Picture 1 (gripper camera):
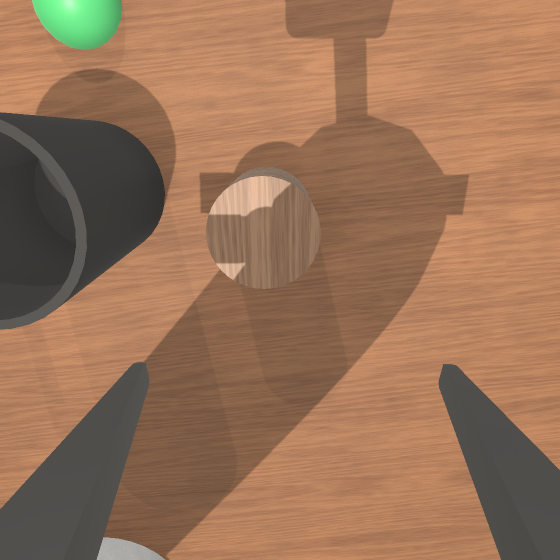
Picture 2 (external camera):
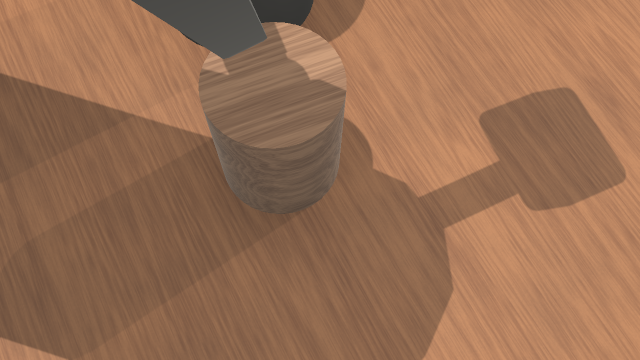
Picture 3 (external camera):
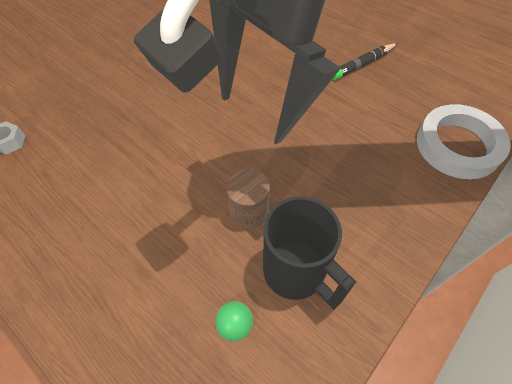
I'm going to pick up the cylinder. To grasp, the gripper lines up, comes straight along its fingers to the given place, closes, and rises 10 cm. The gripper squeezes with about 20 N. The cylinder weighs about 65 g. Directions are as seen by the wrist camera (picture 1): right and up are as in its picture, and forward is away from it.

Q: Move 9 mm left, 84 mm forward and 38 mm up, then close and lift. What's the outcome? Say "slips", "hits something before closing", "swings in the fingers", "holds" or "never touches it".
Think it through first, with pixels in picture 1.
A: Open fingertips: (183, 243) and (349, 244)
Their height above the table: 56 mm
Way in: clear.
The fingers overlap it by 4 mm from their tips.
Width at the pads: 47 mm
Once gripped, the pads press on it about 5° from head-on.
Weight: about 65 g
Center of mass: (265, 222)
The pads can hold that.
Answer: holds

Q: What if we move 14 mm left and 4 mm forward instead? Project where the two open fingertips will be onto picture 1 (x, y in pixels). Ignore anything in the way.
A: (97, 368) and (381, 370)

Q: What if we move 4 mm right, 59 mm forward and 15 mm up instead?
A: (203, 298) and (394, 299)
